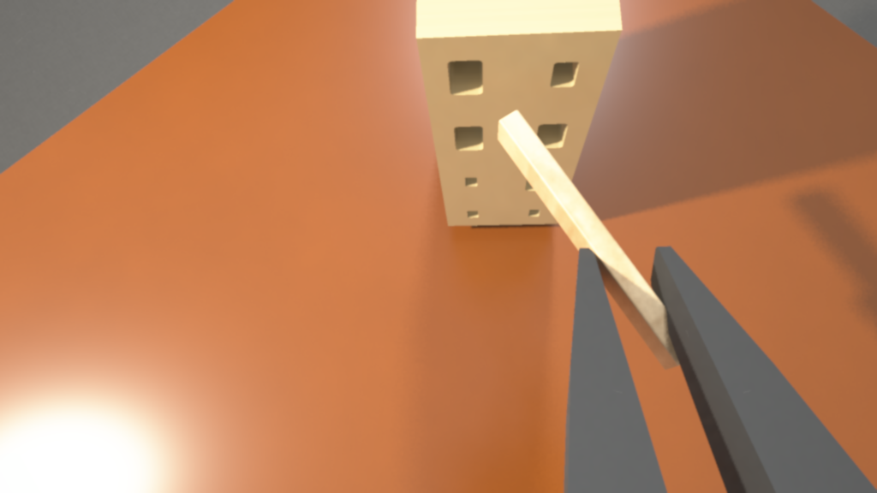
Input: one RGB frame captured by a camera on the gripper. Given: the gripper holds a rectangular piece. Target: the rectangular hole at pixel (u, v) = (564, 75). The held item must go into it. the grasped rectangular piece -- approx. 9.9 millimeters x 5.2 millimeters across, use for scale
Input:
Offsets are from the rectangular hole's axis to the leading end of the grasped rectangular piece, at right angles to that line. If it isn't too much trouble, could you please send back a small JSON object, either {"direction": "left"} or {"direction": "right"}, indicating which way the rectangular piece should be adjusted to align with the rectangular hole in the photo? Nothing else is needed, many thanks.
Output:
{"direction": "right"}
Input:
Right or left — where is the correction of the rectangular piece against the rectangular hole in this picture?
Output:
Right
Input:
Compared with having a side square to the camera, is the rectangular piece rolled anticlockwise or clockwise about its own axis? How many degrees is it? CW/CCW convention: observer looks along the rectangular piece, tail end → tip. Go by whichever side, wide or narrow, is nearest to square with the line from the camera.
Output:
Clockwise, 17°
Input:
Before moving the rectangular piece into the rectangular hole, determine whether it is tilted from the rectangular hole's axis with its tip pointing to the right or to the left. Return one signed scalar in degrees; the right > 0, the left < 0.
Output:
-32
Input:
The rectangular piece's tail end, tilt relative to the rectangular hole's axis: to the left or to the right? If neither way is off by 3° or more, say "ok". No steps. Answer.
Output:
Right
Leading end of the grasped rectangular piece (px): (507, 125)
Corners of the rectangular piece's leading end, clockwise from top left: (498, 120), (518, 109), (515, 129), (497, 140)
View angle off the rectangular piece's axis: 69°
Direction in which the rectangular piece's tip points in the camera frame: [-0.52, -0.81, 0.27]
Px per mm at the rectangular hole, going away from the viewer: 2.3
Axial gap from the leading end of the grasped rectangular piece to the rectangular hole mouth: 12.6 mm
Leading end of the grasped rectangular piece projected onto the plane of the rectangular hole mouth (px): (506, 77)
